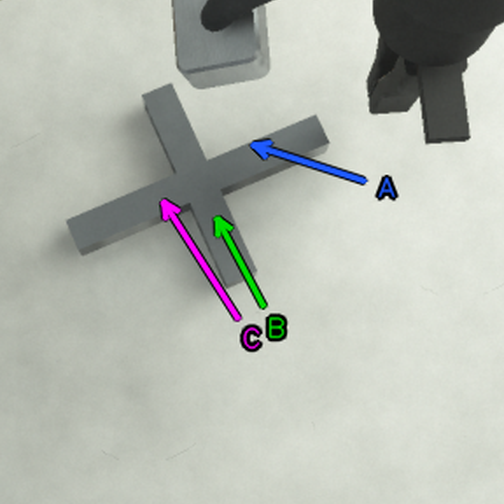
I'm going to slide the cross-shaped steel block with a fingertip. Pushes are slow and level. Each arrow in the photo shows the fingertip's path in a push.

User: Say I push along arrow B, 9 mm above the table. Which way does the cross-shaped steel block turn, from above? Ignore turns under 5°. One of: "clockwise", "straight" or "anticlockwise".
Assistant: straight
